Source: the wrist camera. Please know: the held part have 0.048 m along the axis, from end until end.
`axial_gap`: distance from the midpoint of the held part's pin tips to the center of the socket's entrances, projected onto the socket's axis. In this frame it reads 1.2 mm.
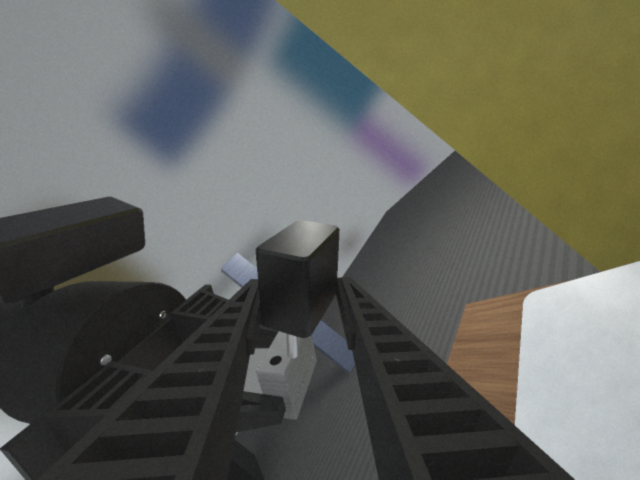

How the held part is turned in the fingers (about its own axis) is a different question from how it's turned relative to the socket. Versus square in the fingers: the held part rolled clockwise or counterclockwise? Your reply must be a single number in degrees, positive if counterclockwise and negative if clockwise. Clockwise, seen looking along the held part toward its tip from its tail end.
-25.9

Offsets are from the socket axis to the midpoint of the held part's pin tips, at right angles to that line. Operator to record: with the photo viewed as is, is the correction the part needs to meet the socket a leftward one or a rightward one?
Leftward

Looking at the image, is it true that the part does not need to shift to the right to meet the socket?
Yes

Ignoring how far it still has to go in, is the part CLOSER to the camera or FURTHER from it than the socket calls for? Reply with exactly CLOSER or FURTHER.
CLOSER

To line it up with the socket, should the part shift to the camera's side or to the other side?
the other side

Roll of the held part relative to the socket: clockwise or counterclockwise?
clockwise

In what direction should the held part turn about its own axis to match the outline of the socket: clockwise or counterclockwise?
counterclockwise

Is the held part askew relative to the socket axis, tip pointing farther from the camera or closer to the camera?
farther

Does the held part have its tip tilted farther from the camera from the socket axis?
yes

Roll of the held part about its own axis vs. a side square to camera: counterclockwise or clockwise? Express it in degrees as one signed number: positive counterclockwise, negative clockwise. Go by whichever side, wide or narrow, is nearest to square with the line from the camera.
-25.6

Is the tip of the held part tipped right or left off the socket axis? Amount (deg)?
left, 9.4 degrees

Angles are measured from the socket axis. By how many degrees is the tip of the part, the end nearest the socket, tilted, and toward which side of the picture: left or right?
9.4° to the left
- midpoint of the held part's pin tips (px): (302, 339)
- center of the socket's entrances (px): (284, 343)
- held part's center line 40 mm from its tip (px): (301, 255)
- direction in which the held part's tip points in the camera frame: [-0.02, 0.92, 0.39]
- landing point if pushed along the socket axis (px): (303, 341)
